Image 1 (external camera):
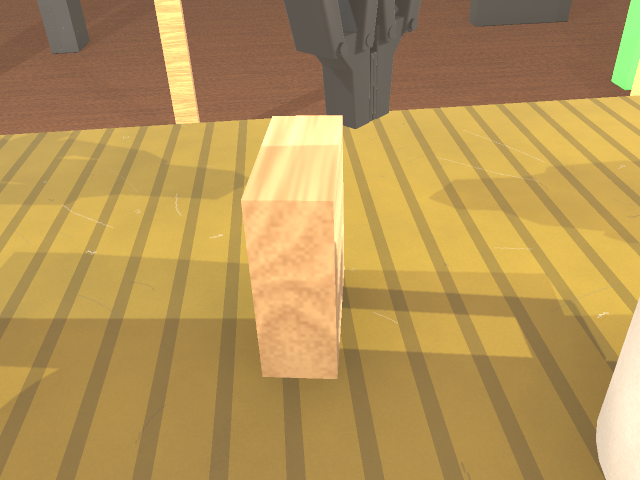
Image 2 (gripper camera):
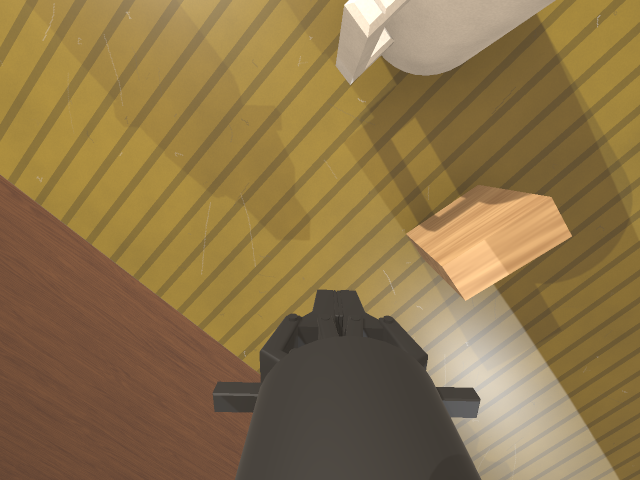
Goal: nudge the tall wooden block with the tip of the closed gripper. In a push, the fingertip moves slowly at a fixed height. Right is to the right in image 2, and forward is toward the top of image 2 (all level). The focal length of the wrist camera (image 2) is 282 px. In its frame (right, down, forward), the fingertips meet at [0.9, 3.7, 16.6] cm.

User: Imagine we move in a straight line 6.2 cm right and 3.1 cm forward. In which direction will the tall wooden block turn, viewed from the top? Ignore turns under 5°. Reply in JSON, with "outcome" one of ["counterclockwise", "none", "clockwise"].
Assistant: {"outcome": "none"}

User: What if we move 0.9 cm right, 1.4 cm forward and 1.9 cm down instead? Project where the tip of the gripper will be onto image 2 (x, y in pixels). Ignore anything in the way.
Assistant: [349, 267]

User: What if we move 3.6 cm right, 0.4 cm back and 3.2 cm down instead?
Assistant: [385, 285]

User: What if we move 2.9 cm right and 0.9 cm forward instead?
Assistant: [386, 288]

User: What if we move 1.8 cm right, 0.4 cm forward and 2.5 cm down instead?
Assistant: [361, 278]

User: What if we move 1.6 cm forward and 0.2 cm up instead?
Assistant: [336, 277]

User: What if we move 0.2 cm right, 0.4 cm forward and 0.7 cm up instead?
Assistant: [339, 302]

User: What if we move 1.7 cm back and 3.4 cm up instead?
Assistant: [338, 368]
